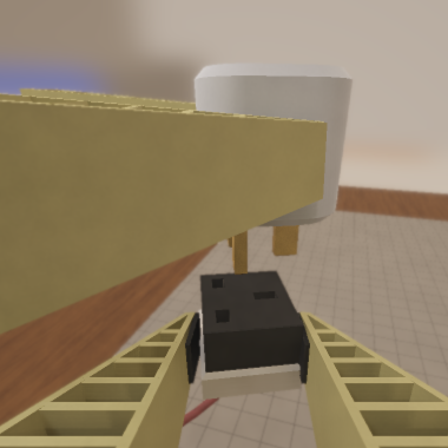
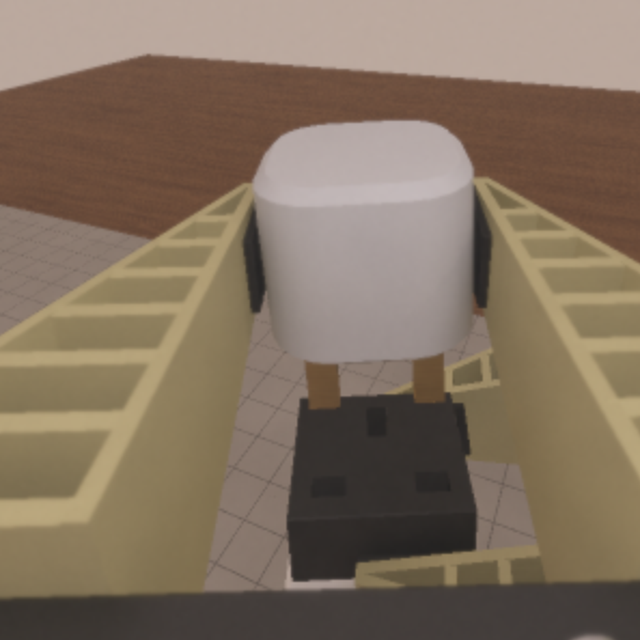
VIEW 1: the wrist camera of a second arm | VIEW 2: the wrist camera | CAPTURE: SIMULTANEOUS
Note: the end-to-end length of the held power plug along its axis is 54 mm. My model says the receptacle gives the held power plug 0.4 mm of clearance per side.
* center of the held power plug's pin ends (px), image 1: (263, 255)
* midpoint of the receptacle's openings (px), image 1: (245, 296)
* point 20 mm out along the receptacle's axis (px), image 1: (246, 247)
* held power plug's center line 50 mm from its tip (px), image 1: (267, 87)
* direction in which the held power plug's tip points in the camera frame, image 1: [0.00, 0.88, 0.48]
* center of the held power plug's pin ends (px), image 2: (376, 368)
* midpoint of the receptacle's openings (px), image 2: (378, 447)
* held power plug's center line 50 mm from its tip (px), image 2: (363, 165)
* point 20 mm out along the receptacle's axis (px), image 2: (377, 375)
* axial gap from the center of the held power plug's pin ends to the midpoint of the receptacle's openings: 16.8 mm
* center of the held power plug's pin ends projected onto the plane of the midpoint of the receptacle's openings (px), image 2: (377, 426)
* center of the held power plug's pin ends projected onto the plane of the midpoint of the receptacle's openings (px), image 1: (261, 295)

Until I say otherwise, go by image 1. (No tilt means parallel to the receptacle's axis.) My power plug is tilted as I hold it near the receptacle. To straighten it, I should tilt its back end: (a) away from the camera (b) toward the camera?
b

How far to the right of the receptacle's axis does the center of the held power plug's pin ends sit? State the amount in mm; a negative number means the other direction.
5.8

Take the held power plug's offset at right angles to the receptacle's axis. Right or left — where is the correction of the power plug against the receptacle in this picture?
Left

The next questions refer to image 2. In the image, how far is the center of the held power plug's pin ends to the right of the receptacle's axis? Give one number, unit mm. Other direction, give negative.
-0.2

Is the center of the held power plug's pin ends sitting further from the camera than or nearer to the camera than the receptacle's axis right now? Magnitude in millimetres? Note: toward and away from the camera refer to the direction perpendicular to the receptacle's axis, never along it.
further, 5.9 mm

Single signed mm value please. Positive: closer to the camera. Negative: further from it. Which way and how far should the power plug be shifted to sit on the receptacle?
5.9
